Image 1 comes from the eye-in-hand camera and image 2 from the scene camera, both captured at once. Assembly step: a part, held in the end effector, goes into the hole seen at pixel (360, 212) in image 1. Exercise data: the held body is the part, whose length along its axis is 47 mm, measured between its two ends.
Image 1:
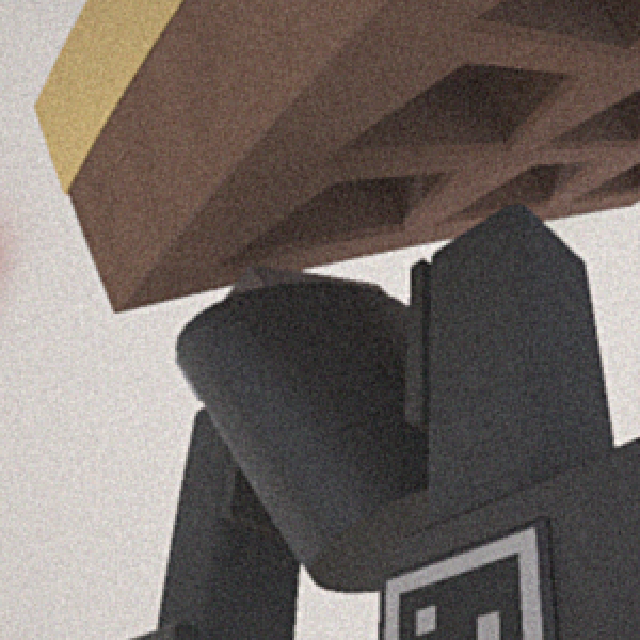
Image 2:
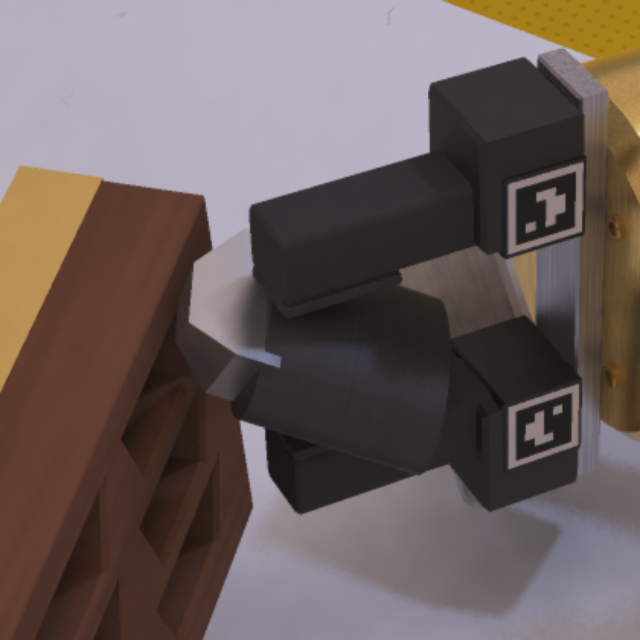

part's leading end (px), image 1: (271,288)
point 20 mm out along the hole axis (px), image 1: (422,337)
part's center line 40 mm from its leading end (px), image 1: (423,487)
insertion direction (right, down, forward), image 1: [-0.45, -0.89, 0.06]
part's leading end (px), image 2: (183,306)
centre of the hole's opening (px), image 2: (163,393)
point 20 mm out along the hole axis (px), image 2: (270,410)
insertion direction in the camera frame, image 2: [-0.98, -0.15, 0.16]
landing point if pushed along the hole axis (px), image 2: (167,303)
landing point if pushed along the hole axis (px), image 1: (263,270)
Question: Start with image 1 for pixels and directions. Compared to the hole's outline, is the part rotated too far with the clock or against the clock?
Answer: with
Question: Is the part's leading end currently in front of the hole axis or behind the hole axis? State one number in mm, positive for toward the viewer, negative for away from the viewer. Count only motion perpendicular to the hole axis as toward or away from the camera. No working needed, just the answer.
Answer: -5
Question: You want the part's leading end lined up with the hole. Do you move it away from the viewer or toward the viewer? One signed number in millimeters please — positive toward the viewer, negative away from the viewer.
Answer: 5
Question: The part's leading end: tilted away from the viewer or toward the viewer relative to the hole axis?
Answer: away
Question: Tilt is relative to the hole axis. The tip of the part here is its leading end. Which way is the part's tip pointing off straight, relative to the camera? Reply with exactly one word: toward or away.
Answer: away
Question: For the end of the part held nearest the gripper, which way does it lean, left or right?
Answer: right
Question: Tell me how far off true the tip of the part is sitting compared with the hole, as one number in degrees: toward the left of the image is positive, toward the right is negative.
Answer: 10°
